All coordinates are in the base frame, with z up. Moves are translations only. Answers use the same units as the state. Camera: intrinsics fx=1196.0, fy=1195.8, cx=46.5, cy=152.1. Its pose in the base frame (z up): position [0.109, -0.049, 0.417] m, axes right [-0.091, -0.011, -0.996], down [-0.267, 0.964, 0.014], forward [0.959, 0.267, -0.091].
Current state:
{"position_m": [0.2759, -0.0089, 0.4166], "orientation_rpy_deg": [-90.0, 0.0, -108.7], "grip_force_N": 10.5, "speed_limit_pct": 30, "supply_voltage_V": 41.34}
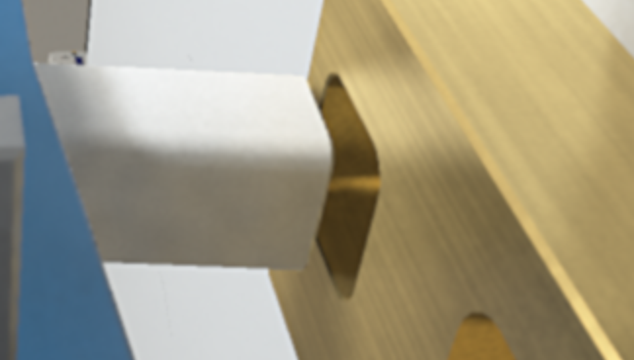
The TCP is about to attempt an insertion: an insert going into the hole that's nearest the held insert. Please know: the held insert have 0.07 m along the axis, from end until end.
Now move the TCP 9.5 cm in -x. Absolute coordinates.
[0.1809, -0.0089, 0.4166]
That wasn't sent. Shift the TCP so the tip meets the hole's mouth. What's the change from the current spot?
[-0.0074, -0.0003, -0.0022]
